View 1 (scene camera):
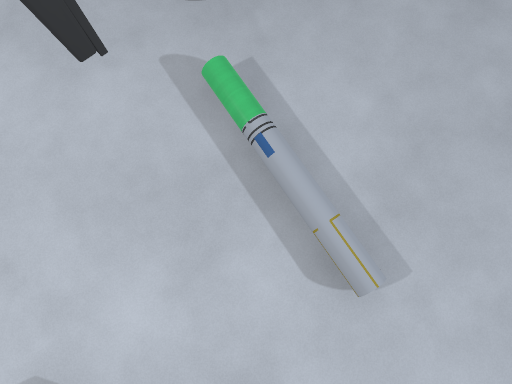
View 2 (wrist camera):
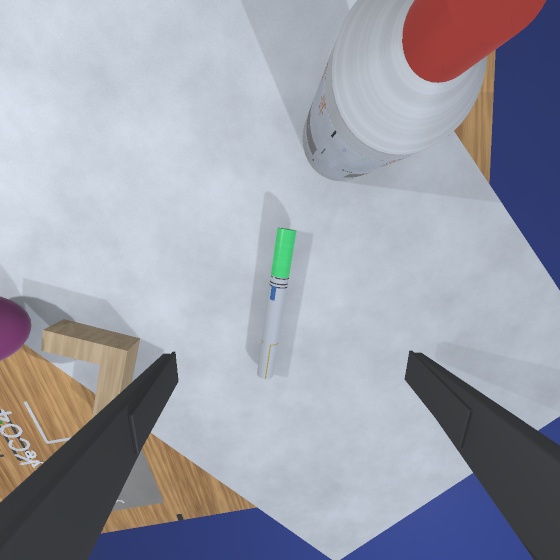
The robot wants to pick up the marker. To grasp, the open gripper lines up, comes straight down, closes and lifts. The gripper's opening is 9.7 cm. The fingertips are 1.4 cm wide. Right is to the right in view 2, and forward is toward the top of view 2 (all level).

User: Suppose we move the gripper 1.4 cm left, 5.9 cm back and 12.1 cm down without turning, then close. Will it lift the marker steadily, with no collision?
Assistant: Yes.
